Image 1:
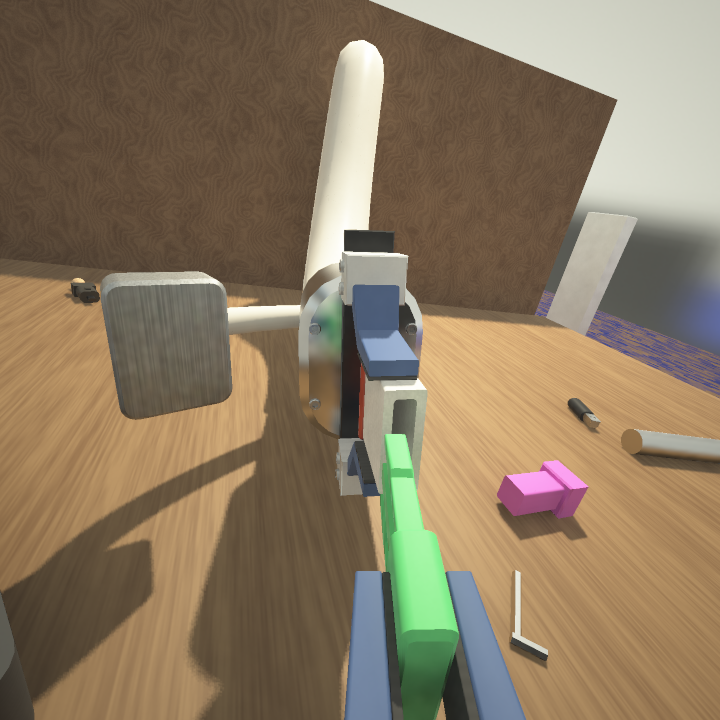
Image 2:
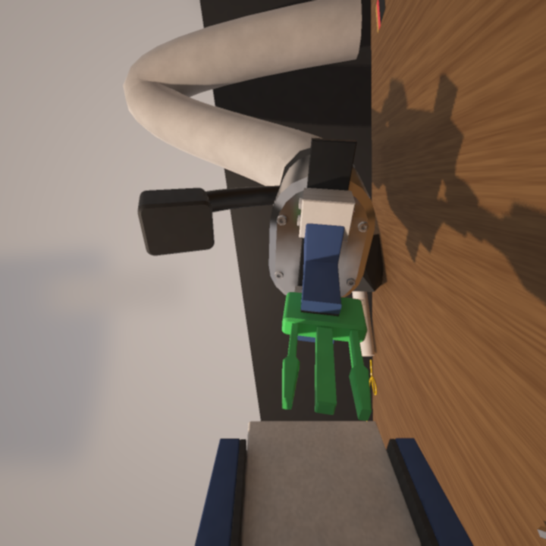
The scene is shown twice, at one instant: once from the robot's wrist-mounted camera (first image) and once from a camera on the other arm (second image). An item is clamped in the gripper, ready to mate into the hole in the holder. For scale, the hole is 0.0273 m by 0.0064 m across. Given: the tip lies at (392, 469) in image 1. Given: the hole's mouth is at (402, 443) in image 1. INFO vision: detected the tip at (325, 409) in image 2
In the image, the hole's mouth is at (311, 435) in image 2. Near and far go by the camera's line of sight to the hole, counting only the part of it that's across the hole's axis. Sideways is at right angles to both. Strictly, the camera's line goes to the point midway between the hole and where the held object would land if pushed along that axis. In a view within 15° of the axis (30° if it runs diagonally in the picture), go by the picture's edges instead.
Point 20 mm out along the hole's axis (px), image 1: (424, 492)
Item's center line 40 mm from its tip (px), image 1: (414, 643)
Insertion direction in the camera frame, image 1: [-0.14, -0.32, 0.94]
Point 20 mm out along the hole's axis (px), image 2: (302, 375)
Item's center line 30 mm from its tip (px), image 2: (323, 330)
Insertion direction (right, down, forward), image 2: [0.01, 0.44, -0.90]
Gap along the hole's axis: 5.0 mm
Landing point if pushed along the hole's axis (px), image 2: (329, 426)
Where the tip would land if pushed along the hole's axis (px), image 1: (388, 458)
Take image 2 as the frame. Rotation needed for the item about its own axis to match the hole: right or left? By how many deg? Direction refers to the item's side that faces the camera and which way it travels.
Left, 1°
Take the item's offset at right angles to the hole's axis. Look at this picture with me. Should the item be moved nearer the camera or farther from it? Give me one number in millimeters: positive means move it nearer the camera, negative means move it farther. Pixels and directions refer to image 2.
-2.7 mm
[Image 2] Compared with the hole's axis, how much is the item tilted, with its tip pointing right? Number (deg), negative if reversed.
-10
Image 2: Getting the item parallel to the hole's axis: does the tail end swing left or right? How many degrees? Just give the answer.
Left, 10°
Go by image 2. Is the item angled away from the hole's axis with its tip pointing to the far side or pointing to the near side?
Far side
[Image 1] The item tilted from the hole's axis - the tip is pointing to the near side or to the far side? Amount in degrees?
Near side, 5°
